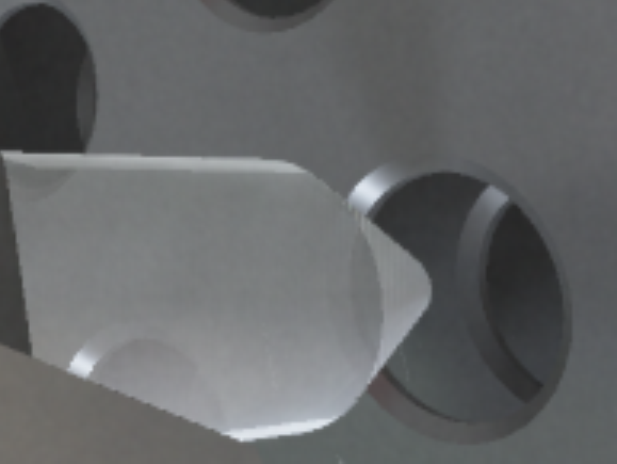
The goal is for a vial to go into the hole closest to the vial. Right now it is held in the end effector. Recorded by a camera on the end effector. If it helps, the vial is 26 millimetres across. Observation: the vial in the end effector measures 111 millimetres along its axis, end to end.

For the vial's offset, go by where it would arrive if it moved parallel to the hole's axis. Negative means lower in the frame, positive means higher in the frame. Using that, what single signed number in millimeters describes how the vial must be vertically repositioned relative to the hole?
-1.0 mm
